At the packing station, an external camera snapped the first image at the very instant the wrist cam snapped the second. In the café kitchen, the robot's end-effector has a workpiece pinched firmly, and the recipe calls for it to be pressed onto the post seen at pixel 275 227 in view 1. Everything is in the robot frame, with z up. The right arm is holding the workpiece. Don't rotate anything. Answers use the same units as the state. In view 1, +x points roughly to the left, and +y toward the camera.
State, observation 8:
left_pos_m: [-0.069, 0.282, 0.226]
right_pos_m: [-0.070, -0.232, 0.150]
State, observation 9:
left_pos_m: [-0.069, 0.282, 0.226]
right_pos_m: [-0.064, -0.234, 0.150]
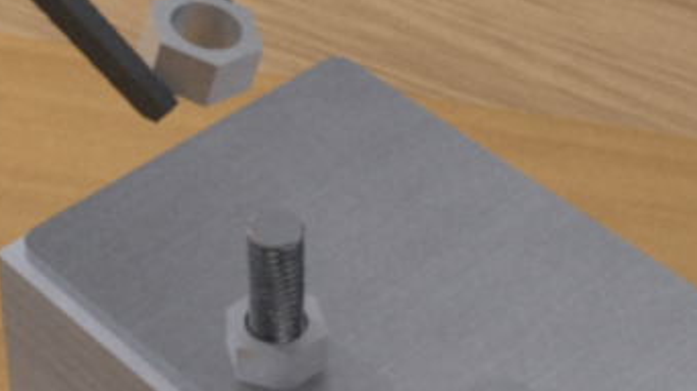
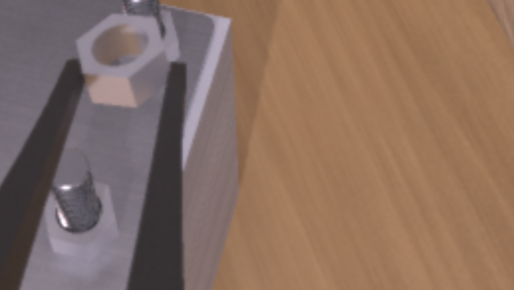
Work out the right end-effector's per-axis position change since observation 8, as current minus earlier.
[0.006, -0.002, 0.000]
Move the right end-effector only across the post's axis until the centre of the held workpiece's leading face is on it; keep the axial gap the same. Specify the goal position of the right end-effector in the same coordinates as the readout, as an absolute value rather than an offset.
[-0.075, -0.244, 0.150]
